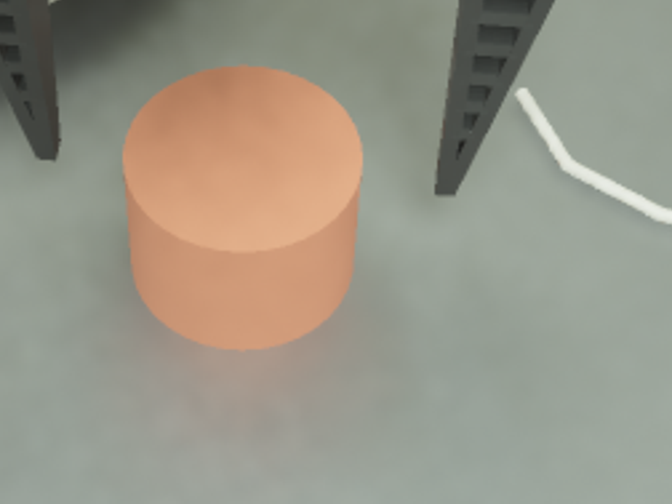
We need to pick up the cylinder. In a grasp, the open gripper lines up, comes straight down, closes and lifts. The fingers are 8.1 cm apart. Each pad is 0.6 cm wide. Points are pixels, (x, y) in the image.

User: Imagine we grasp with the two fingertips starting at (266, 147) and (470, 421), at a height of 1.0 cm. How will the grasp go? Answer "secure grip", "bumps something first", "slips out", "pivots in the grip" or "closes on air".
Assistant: bumps something first
